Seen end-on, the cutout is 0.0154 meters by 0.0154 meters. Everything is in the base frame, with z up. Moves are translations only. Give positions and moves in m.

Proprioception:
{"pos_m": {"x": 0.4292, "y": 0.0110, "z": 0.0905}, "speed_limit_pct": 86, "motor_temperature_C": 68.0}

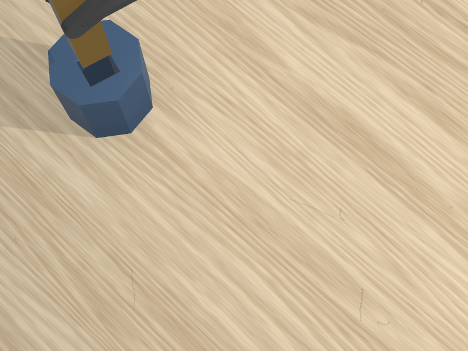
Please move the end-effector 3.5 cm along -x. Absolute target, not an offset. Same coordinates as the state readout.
{"x": 0.3942, "y": 0.0110, "z": 0.0905}

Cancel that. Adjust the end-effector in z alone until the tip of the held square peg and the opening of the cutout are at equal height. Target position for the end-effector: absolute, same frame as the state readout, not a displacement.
{"x": 0.4292, "y": 0.0110, "z": 0.0739}
